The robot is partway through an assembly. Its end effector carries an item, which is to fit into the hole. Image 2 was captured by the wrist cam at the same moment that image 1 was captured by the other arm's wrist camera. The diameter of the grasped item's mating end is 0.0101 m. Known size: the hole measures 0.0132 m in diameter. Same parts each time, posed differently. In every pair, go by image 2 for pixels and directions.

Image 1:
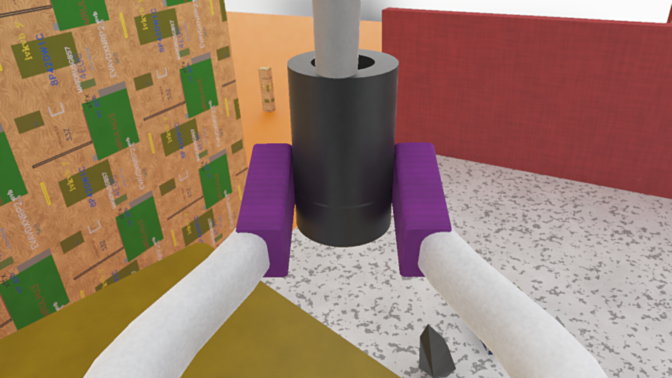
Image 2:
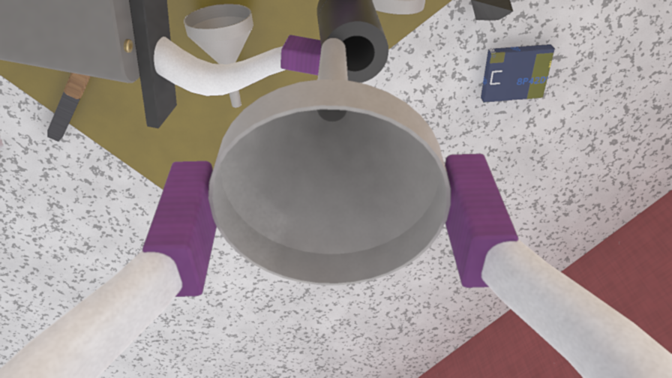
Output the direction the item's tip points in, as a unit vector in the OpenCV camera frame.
[0.00, -0.65, 0.76]

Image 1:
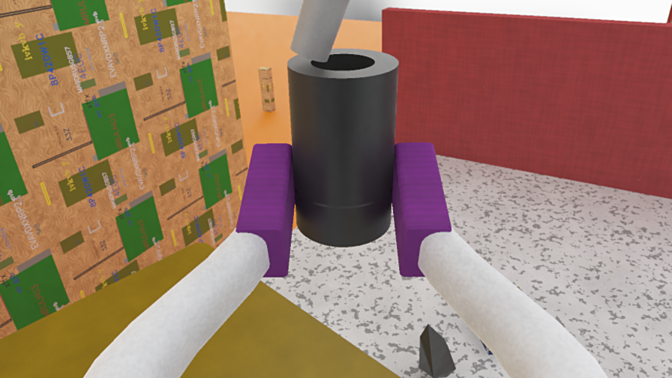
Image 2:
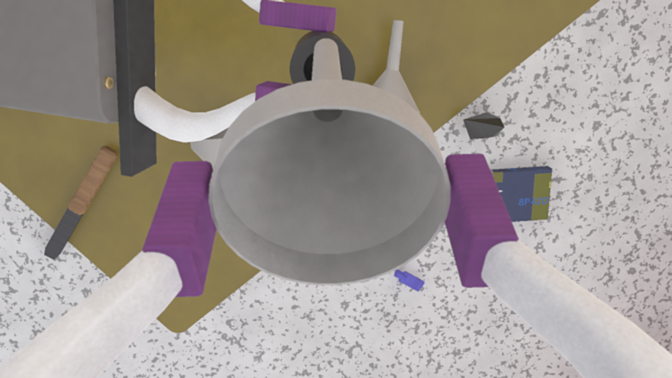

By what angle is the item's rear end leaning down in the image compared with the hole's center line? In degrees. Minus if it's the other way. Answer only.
20

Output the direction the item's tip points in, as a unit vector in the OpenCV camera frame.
[-0.03, -0.65, 0.76]

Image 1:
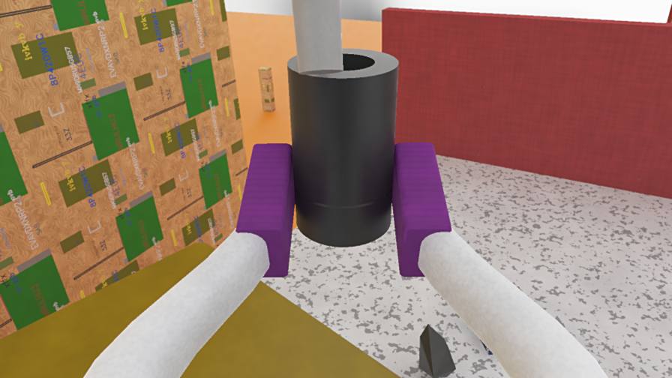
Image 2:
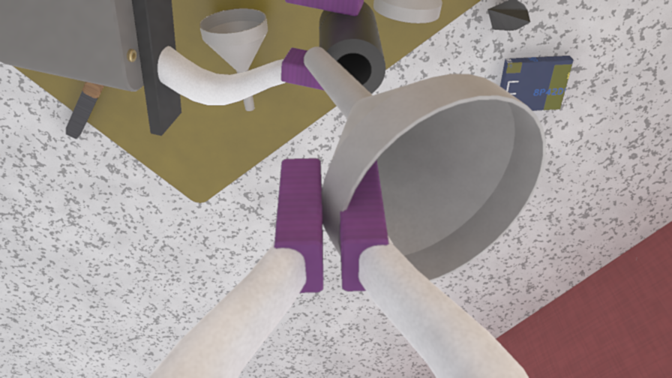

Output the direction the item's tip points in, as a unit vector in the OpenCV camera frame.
[-0.40, -0.59, 0.70]
